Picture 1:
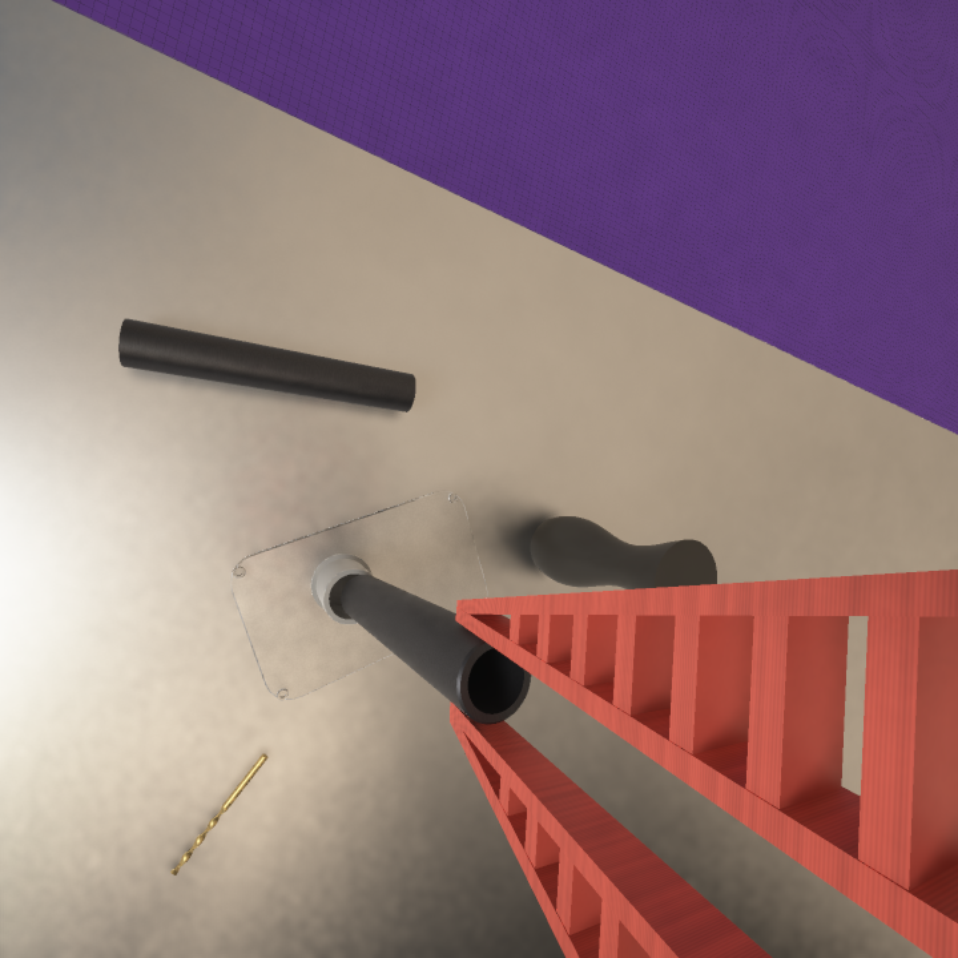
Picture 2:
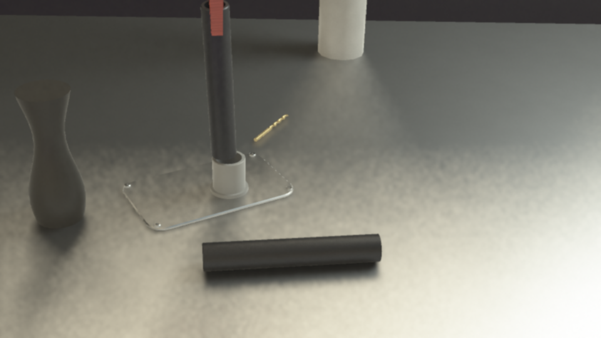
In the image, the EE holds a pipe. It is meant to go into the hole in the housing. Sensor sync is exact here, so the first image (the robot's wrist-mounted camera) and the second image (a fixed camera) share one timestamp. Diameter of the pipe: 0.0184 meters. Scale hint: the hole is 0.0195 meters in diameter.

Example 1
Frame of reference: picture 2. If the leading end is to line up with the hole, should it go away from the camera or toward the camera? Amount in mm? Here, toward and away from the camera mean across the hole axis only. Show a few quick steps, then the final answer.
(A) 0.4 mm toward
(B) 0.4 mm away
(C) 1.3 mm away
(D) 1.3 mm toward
Picture 2: leading end at (223,153), hole at (228,157)
Picture 1: leading end at (363,596), hole at (352,596)
Let g be the gap along the axis, d the offset away from picture 2's camera, and s the offset to the right in picture 2
s ≈ -3.3 mm
In picture 2 it looks 3.3 mm out along the axis: 0.88 g + 0.48 d = 3.3
In picture 1 it looks 3.3 mm across the axis (right is positive): -0.68 d - 0.74 s = 3.3
Solving: g = 4.4 mm, d = -1.3 mm
Final answer: C
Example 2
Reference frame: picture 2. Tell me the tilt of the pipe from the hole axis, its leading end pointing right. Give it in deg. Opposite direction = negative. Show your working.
Leading end at (223,153)
50 mm back along its center line: (220,92)
If it were straight, that would be at (222,89)
The difference has a component of 2.3 px left
At about 1.46 px/mm, that's 2.3 / 1.46 = 1.6 mm
Its tail end leans asin(1.6 / 50) = 2° that way, so its leading end points right
Final answer: 2
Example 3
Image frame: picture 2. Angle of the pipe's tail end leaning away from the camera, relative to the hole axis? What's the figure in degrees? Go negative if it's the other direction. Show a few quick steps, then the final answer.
Leading end at (223,153)
50 mm back along its center line: (220,92)
If it were straight, that would be at (222,89)
The difference has a component of 2.7 px toward the camera
At about 0.6 px/mm, that's 2.7 / 0.6 = 4.5 mm
Its tail end leans asin(4.5 / 50) = 5° that way, so its leading end points away from the camera
Final answer: -5
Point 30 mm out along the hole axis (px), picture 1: (367,616)
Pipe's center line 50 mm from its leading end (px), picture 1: (401,620)
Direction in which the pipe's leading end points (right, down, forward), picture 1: [-0.46, 0.06, 0.89]
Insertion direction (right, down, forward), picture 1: [-0.42, -0.03, 0.91]
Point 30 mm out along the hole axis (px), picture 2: (227,120)
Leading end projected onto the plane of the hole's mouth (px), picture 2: (224,158)
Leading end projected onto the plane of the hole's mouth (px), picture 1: (360,594)
